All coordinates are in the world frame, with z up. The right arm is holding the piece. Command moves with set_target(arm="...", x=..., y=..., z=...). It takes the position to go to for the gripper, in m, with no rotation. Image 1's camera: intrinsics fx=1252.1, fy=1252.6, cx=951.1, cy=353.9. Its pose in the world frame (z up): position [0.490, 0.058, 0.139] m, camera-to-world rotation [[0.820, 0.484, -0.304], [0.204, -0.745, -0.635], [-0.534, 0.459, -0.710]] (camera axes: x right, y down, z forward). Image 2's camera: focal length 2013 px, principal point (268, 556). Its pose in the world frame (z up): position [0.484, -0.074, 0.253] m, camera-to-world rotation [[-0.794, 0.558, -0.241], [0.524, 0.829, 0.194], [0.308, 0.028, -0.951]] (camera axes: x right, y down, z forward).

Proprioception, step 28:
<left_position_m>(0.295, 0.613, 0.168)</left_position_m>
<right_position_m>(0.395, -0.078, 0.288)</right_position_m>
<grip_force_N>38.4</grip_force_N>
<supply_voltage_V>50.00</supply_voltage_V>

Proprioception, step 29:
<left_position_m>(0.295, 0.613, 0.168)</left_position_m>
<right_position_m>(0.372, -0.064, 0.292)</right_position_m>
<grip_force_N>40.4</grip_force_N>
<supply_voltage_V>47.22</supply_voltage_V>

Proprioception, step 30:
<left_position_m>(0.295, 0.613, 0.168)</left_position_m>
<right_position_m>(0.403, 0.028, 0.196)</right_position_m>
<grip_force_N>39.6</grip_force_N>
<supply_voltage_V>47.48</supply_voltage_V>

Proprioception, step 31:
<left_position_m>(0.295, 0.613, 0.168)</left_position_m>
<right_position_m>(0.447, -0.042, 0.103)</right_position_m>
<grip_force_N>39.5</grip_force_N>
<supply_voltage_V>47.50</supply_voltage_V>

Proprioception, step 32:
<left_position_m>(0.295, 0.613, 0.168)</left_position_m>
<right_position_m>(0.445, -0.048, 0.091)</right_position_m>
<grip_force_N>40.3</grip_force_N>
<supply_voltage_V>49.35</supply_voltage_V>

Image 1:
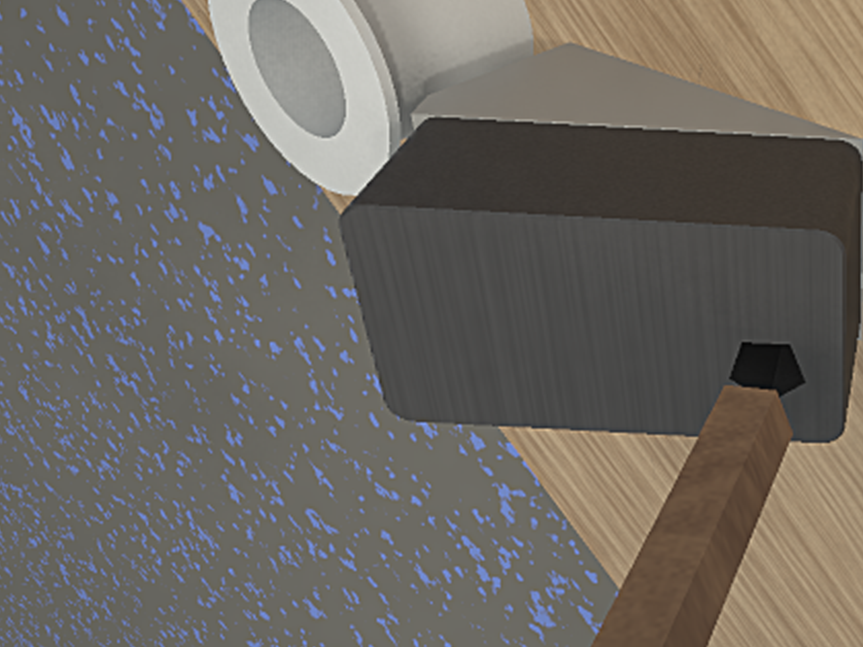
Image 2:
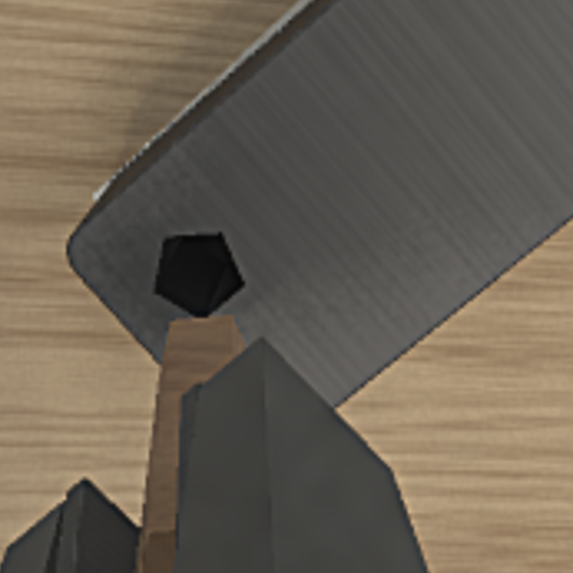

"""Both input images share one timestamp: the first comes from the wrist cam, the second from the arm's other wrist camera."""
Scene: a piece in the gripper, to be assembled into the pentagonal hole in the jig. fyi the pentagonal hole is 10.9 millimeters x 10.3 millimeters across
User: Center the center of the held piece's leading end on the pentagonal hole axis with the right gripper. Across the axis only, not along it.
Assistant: set_target(arm="right", x=0.445, y=-0.053, z=0.091)
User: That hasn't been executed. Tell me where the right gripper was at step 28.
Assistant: (0.395, -0.078, 0.288)
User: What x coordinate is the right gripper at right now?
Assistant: 0.445 m
